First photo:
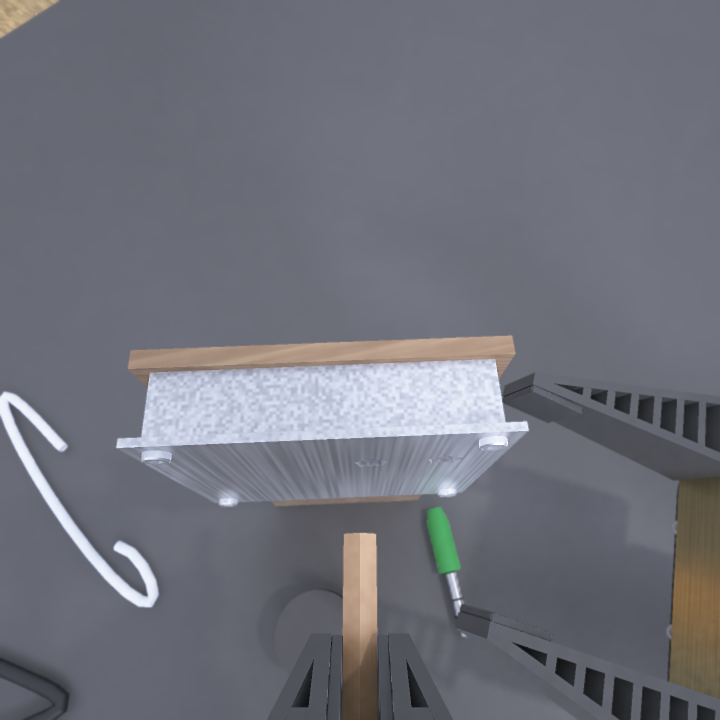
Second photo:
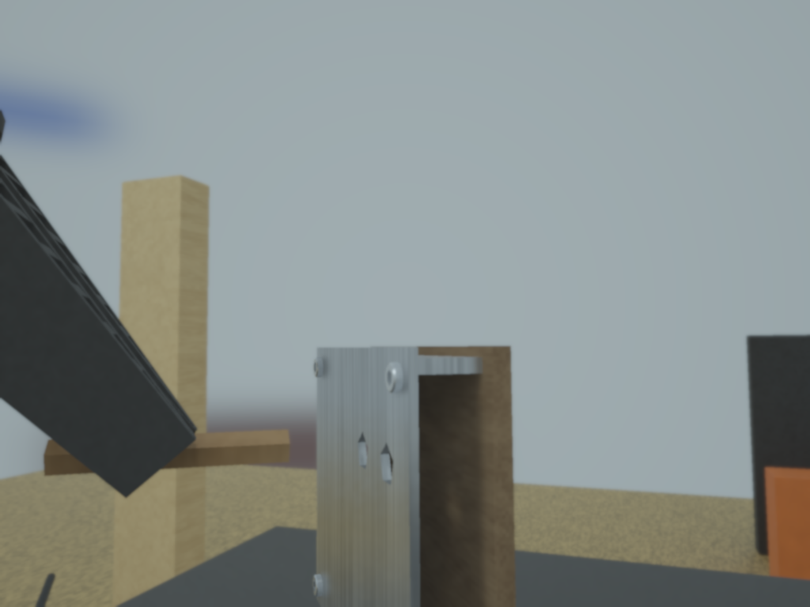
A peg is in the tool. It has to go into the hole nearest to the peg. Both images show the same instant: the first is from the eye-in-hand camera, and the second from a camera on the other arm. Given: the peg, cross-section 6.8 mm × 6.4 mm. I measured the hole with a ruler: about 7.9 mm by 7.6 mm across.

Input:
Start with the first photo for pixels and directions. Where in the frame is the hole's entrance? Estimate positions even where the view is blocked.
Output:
(371, 463)
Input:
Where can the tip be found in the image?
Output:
(359, 534)
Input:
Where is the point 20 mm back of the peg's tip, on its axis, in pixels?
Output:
(359, 641)
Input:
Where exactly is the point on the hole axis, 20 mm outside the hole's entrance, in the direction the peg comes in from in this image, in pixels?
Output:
(376, 557)
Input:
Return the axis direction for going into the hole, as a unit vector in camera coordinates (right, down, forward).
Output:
[-0.04, -0.91, 0.40]
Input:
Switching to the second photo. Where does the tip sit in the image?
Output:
(287, 446)
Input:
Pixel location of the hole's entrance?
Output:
(362, 451)
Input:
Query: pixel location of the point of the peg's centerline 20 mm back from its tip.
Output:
(187, 451)
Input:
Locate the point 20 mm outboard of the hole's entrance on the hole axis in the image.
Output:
(267, 457)
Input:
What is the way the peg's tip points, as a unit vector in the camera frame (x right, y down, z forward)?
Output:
[0.96, 0.02, 0.29]
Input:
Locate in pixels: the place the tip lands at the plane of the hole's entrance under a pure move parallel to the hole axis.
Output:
(358, 442)
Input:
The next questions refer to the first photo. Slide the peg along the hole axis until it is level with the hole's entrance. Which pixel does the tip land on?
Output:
(357, 462)
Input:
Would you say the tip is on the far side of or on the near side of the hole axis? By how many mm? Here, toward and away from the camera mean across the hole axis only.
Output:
1.5 mm to the near side
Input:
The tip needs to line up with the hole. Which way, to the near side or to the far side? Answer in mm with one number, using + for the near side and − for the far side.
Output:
-1.5
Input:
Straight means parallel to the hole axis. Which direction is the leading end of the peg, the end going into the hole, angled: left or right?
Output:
right
